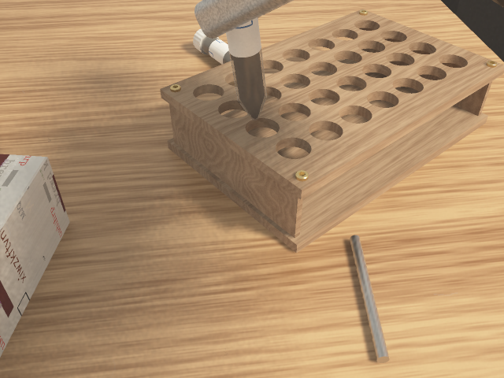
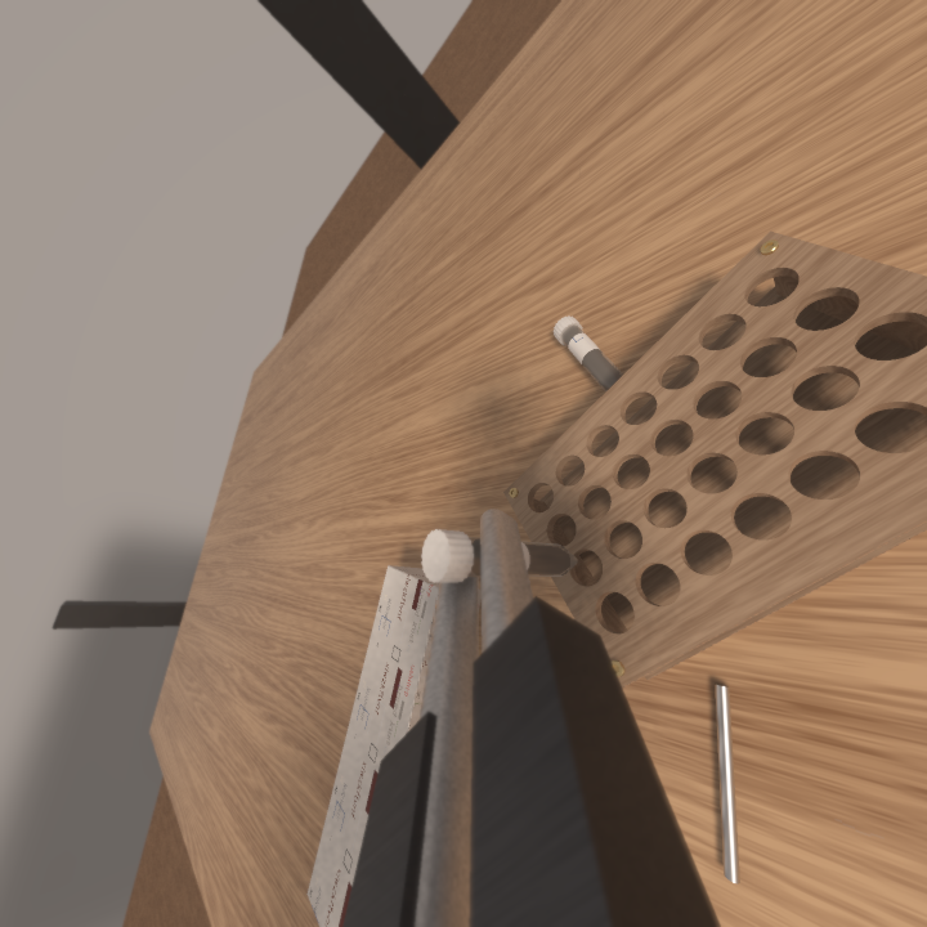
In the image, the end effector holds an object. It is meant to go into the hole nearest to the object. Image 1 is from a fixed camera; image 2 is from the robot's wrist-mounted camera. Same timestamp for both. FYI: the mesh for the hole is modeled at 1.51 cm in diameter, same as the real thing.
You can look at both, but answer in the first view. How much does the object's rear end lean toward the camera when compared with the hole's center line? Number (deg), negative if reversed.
5
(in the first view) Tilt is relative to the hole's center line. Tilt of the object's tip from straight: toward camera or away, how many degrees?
Away, 5°
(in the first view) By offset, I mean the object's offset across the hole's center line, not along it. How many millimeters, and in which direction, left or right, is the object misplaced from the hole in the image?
3.2 mm, left
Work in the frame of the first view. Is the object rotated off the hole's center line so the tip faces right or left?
right
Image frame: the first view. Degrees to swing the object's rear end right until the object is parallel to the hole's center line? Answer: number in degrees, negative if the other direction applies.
7
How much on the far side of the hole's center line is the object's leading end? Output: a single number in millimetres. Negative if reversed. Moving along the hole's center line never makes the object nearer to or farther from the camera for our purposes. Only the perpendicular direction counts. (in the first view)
1.9
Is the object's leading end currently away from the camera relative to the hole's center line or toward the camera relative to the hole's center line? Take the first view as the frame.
away
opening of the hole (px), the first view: [262, 127]
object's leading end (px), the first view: [255, 118]
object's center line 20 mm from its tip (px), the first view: [249, 80]
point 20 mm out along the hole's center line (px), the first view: [262, 87]
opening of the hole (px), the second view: [585, 567]
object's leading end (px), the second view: [574, 561]
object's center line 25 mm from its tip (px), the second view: [534, 559]
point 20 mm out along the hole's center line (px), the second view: [560, 563]
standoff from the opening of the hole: 3.6 mm
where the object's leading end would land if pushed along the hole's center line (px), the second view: [578, 561]
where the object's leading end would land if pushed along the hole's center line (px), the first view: [255, 125]
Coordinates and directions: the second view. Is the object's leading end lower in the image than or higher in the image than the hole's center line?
higher
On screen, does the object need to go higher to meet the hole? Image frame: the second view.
No
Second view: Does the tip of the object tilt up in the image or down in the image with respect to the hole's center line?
up
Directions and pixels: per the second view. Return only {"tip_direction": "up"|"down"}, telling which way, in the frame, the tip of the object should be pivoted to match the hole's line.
{"tip_direction": "down"}
